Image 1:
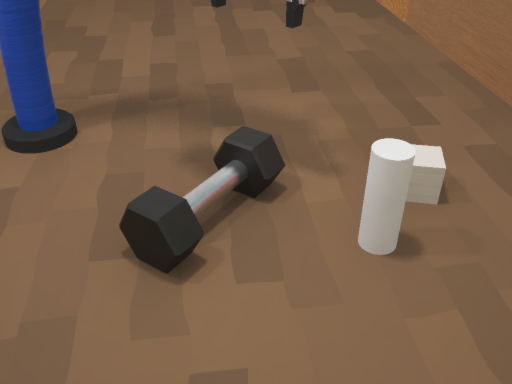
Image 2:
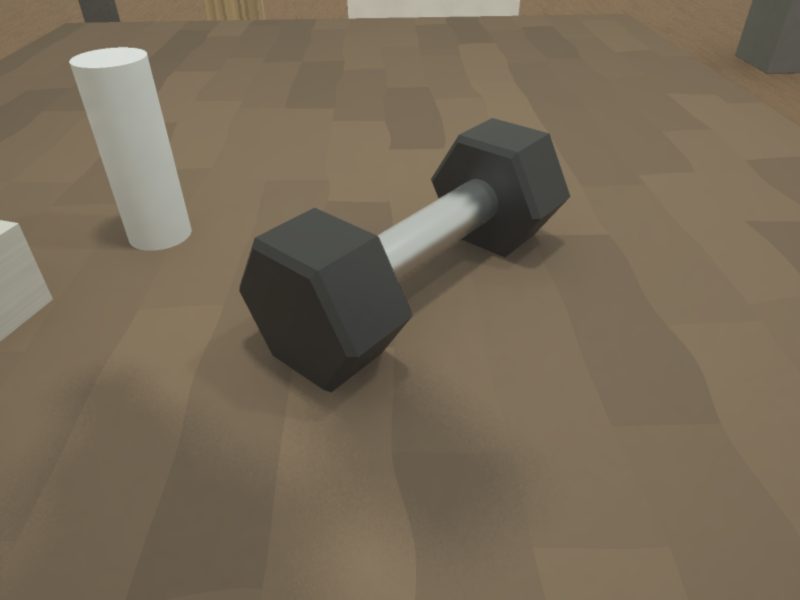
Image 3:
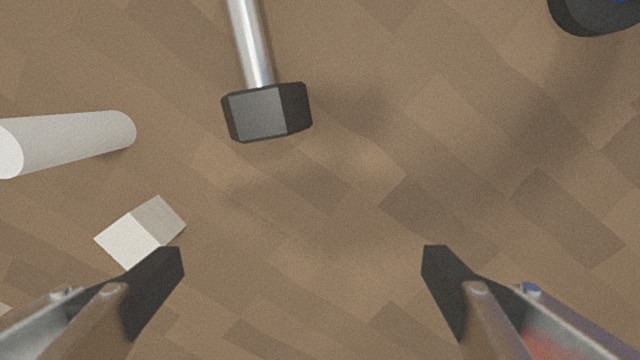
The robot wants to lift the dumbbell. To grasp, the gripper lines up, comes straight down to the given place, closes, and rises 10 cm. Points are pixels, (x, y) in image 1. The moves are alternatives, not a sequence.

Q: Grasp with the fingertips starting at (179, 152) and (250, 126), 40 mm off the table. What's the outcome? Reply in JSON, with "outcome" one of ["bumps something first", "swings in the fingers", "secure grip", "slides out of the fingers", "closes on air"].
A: {"outcome": "closes on air"}

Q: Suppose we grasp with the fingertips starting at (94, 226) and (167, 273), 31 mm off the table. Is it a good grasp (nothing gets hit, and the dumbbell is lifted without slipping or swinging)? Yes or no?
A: No
